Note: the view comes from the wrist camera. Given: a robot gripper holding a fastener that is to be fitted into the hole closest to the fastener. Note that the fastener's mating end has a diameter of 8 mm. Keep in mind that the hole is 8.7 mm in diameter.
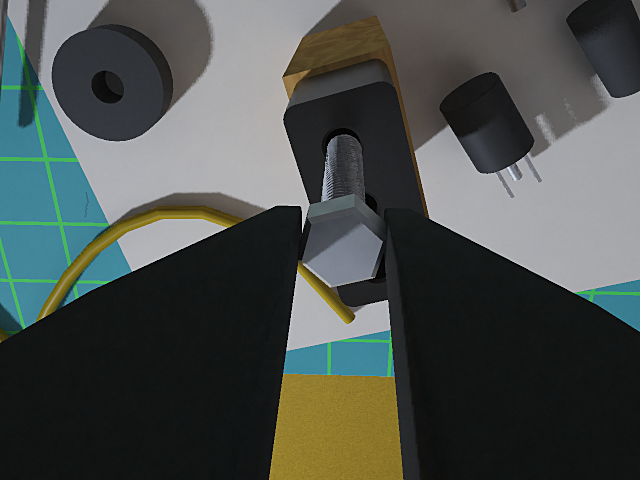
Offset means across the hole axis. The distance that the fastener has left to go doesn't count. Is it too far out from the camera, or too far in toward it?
Too far in toward the camera, 2.5 mm.
